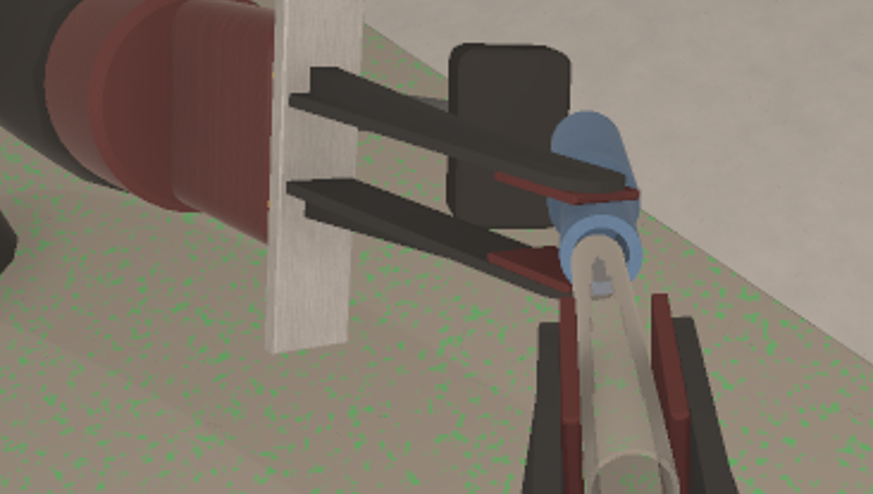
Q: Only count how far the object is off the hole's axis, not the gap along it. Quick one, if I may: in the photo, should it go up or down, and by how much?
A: Down, 5.0 mm

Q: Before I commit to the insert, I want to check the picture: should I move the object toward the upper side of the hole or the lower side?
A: Move it toward the lower side in the picture.

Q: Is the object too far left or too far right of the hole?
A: left

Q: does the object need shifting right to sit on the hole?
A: yes
